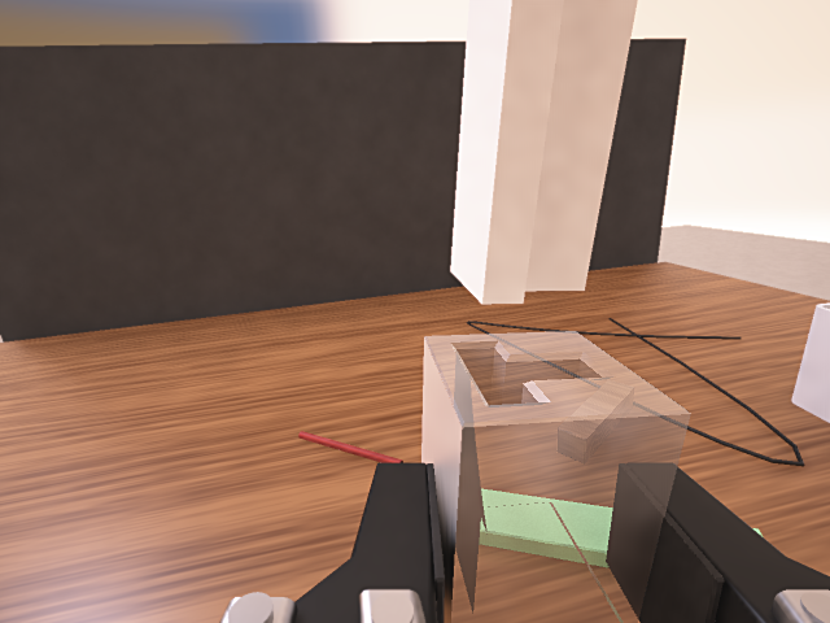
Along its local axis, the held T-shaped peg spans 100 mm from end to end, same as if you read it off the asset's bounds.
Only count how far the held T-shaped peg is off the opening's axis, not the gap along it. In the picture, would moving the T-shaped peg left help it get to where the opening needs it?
No
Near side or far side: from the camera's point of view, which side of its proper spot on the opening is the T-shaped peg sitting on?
Far side
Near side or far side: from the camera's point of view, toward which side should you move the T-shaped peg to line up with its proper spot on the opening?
Near side
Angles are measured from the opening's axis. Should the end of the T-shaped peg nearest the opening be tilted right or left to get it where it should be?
right
